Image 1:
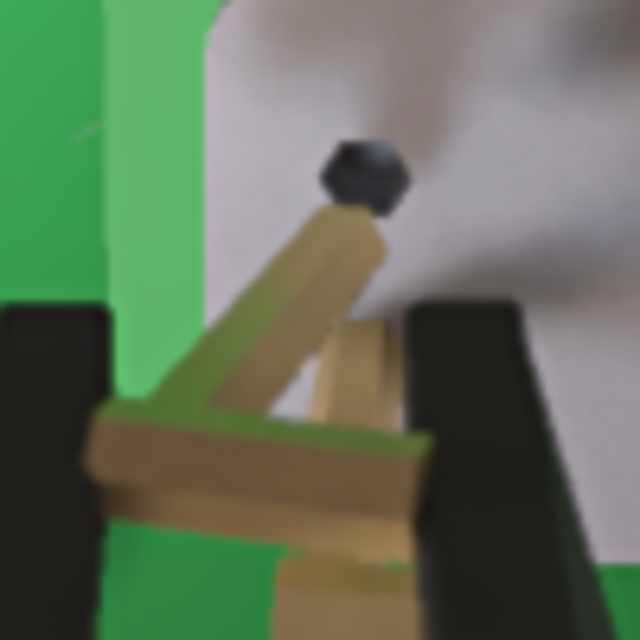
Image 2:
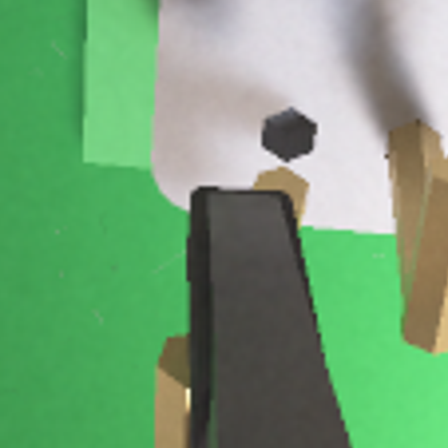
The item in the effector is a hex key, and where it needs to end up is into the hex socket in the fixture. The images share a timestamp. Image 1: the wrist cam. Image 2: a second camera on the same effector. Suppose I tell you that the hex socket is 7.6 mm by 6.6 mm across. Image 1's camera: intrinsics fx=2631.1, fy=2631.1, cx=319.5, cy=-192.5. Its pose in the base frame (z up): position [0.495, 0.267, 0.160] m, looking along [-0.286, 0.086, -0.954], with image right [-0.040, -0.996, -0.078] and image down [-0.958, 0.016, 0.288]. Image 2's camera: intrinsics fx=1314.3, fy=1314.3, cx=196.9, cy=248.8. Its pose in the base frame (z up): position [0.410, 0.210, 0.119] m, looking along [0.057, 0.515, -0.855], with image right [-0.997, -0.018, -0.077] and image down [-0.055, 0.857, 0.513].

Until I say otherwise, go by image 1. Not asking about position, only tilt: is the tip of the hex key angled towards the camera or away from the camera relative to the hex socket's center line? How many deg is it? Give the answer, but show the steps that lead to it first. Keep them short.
Tip at (345, 245)
30 mm back along its center line: (228, 383)
If it were straight, that would be at (311, 461)
The difference has a component of 56.8 px towards the camera
At about 14.3 px/mm, that's 56.8 / 14.3 = 4.0 mm
Its rear end leans asin(4.0 / 30) = 8° that way, so its tip points away from the camera
Answer: away, 8°
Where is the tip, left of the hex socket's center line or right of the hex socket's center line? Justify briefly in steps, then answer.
Tip at (345, 245), hex socket at (365, 179)
Gap along the axis ≈ 12.3 mm
Pushed straight in, it lands at (356, 174)
Its miss has a component of 10.0 px left
Scale that way ≈ 12.94 px/mm
Offset = 10.0 / 12.94 = 0.8 mm
Answer: left
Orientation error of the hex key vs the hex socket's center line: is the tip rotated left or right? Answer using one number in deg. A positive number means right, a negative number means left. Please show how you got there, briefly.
Tip at (345, 245)
30 mm back along its center line: (228, 383)
If it were straight, that would be at (311, 461)
The difference has a component of 93.6 px left
At about 16.14 px/mm, that's 93.6 / 16.14 = 5.8 mm
Its rear end leans asin(5.8 / 30) = 11° that way, so its tip points right
Answer: 11
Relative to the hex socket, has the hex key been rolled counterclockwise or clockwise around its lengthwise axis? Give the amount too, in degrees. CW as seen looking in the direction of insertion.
0°
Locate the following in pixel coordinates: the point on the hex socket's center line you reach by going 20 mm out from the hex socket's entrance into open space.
(347, 300)
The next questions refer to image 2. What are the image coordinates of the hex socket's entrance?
(288, 135)
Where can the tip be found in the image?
(282, 187)
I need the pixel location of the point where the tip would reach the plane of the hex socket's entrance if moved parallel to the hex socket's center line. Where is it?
(285, 140)
